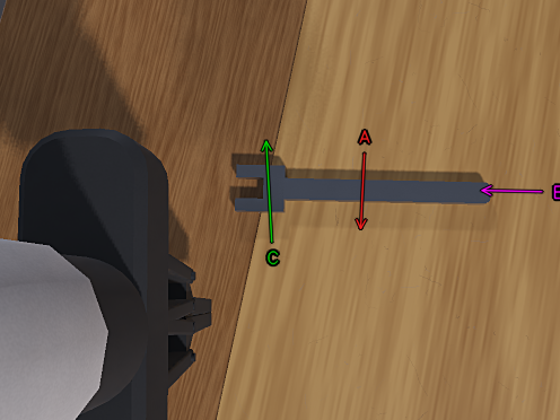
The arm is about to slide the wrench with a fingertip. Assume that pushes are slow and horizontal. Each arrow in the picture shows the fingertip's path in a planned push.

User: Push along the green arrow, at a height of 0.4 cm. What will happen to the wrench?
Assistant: It slides, and turns clockwise by about 35° (seen from above).

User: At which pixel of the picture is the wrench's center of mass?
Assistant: (351, 190)

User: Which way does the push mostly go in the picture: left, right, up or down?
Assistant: up
